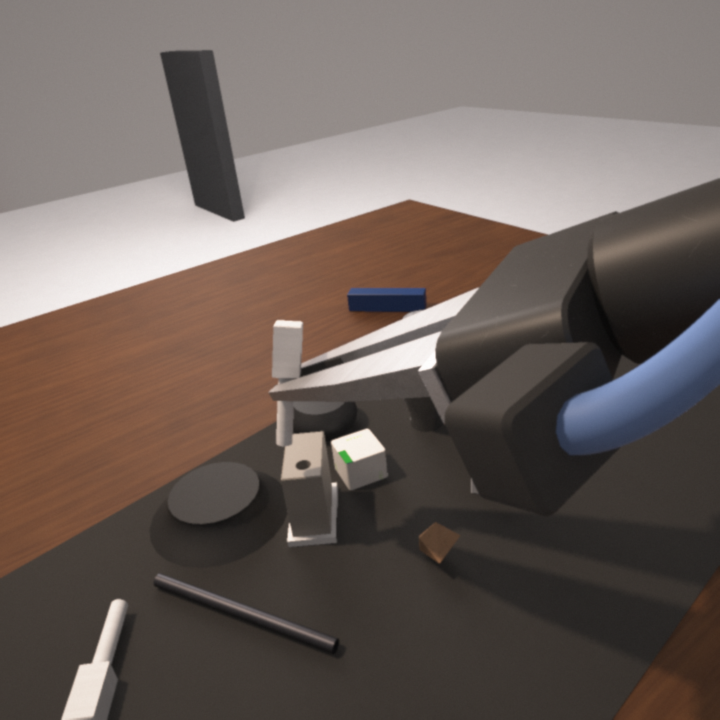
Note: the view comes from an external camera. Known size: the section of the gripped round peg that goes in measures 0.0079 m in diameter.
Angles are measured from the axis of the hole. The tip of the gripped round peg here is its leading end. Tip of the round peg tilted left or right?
Left
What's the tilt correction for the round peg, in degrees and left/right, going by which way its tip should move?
12° right
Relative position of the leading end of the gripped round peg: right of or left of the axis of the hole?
left
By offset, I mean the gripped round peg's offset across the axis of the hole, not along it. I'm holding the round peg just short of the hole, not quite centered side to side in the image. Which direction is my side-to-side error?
Leftward.
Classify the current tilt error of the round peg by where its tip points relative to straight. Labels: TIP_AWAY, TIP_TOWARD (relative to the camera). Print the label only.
TIP_TOWARD
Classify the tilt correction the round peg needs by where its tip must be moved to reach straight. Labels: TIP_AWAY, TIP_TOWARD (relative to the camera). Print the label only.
TIP_AWAY
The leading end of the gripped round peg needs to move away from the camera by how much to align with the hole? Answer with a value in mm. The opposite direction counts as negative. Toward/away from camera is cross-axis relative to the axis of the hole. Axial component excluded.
+5
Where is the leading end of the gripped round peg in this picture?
x=284, y=443
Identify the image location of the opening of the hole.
x=303, y=464
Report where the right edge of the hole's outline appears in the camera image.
x=310, y=463
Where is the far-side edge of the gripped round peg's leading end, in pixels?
x=283, y=440
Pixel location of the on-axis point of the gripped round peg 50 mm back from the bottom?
x=287, y=345
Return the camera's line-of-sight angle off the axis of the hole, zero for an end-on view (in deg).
52 deg
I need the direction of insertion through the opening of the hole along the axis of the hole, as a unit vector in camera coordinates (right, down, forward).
[0.09, 0.86, 0.50]
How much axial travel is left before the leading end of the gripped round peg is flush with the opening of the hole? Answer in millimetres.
19 mm
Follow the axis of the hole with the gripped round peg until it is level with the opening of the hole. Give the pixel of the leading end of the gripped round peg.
x=290, y=473
